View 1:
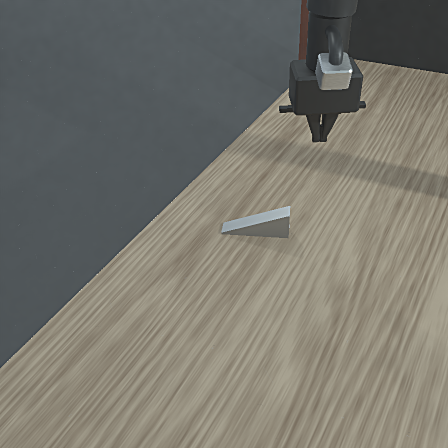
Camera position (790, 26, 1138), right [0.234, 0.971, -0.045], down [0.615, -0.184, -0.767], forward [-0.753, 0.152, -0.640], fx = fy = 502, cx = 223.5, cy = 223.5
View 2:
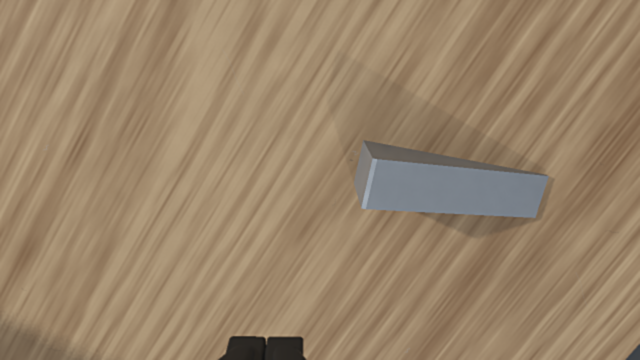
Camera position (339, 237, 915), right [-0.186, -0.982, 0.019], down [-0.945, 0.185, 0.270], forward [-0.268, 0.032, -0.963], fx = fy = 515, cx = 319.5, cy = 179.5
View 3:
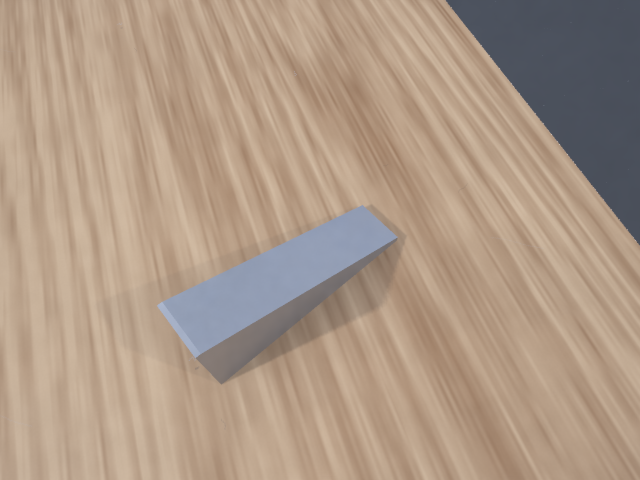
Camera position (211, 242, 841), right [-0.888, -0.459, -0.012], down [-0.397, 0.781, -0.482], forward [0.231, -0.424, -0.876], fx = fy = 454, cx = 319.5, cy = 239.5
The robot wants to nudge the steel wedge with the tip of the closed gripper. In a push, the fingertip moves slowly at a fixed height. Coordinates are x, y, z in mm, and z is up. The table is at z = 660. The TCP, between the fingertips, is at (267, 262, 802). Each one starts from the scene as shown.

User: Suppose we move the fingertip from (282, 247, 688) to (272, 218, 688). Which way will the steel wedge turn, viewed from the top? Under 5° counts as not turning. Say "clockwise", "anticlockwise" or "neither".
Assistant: neither

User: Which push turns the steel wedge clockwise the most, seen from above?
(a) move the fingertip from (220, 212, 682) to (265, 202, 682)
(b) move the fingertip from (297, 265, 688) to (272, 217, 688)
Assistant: (a)

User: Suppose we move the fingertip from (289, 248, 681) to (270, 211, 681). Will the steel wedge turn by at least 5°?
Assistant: No.

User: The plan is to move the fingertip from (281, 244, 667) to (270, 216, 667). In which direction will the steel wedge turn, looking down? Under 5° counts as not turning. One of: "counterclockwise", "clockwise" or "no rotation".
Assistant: no rotation

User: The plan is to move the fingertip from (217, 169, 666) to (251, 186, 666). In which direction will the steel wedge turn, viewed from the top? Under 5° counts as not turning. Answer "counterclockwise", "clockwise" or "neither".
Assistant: counterclockwise

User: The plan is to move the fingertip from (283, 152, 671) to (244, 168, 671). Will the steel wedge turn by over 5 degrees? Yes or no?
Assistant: Yes
